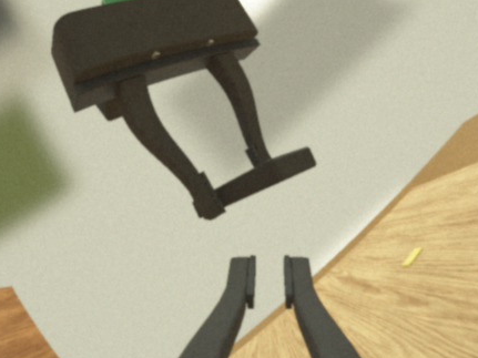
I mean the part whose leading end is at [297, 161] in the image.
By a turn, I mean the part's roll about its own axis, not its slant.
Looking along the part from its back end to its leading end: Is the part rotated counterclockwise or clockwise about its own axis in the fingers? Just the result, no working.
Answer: counterclockwise

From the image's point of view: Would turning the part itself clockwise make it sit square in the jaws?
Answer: no

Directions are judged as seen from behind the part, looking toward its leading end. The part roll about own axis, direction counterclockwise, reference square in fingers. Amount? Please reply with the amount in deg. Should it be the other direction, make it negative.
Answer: 7

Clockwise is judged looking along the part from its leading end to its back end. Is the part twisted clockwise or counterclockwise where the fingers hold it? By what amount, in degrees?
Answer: 7° clockwise
